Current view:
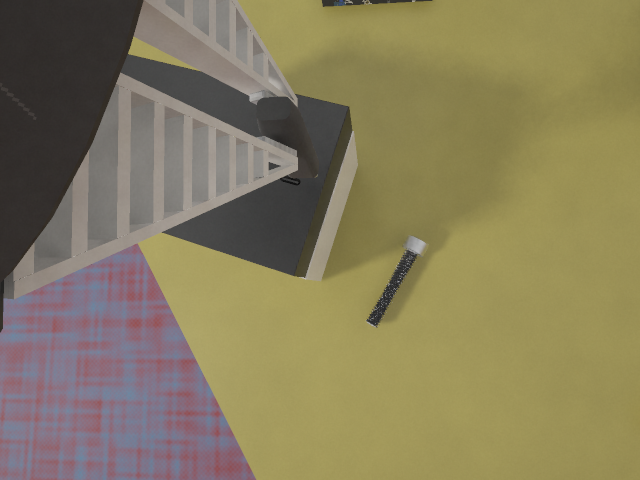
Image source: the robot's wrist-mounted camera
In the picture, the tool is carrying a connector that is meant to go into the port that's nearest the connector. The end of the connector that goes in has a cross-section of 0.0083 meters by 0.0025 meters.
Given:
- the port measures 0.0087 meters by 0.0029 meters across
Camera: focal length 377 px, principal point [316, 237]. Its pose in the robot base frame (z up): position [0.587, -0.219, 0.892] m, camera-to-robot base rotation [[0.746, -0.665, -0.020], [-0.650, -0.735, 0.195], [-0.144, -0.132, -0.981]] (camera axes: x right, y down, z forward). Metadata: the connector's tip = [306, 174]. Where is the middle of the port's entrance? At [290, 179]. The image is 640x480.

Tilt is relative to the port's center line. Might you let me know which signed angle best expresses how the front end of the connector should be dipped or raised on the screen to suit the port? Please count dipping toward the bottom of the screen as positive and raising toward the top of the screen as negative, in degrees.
-4°
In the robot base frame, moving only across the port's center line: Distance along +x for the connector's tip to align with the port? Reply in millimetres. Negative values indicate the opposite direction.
-5.7
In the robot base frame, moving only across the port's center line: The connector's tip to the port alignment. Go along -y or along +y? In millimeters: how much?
+y, 5.6 mm
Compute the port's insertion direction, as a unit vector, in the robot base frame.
[0.00, 0.00, -1.00]
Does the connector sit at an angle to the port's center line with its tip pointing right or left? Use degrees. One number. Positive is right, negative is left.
1
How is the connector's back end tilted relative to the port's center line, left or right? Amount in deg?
Left, 1 degree
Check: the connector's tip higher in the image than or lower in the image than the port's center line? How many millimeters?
Lower, 0.5 mm
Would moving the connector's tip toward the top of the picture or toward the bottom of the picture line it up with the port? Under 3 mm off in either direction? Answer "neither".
neither
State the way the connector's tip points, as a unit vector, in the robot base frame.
[-0.04, -0.06, -1.00]
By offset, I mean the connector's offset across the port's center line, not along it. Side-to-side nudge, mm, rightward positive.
-8.0 mm
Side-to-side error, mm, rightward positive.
8.0 mm
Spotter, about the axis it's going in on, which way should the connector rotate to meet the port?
Clockwise
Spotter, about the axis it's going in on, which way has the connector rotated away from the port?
Counterclockwise
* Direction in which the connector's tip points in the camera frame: [0.16, 0.20, 0.97]
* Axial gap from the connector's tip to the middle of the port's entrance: 7.2 mm
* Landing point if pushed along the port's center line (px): [310, 180]
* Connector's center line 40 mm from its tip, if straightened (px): [281, 130]
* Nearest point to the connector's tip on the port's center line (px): [285, 174]
